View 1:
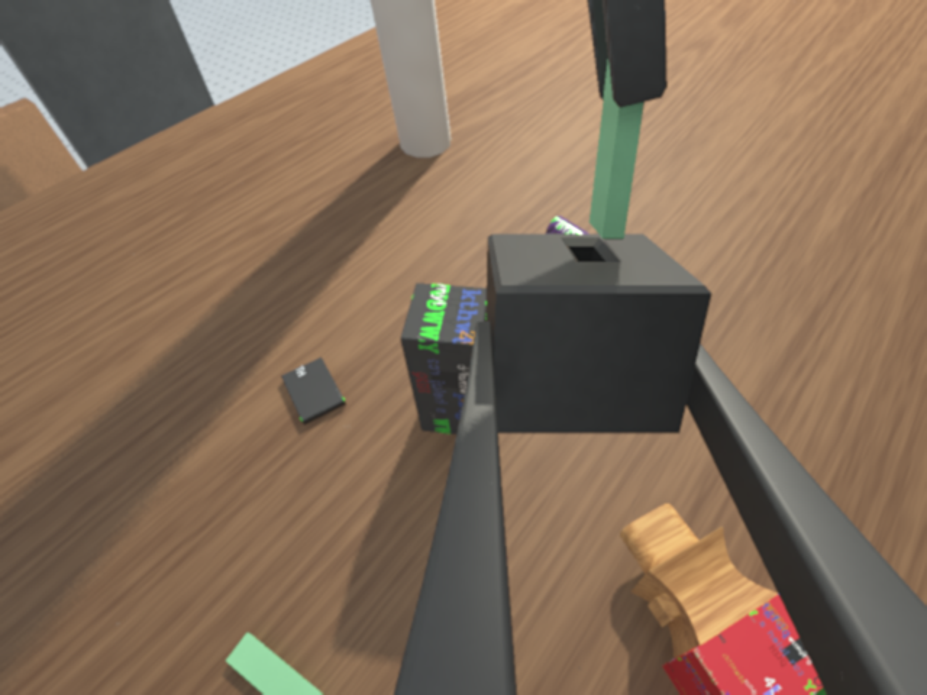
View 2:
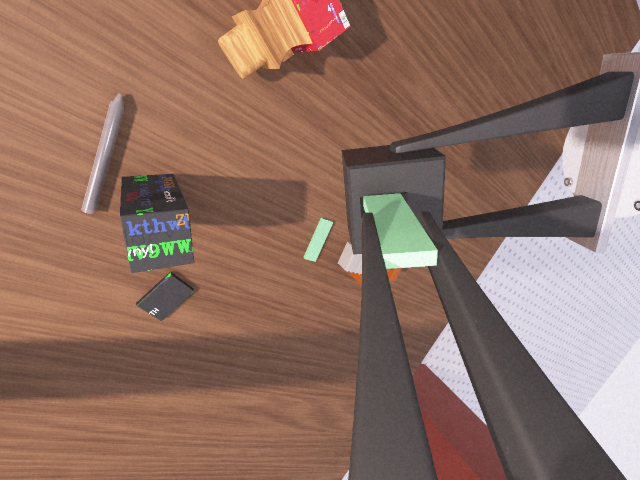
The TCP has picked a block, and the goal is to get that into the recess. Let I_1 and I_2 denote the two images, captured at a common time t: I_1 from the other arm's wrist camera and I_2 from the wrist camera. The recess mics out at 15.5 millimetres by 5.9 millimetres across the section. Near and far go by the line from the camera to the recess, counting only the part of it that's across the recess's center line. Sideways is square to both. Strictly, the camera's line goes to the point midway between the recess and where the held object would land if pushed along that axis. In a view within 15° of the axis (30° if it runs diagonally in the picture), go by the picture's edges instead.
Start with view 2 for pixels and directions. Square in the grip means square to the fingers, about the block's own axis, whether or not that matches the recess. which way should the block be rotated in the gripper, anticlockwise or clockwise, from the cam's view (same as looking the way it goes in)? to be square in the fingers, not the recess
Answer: clockwise
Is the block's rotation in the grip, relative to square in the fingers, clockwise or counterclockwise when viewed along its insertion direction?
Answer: Counterclockwise
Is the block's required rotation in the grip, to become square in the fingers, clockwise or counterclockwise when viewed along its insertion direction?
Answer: Clockwise
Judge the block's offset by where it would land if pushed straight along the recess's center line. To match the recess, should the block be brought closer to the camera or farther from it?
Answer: Farther
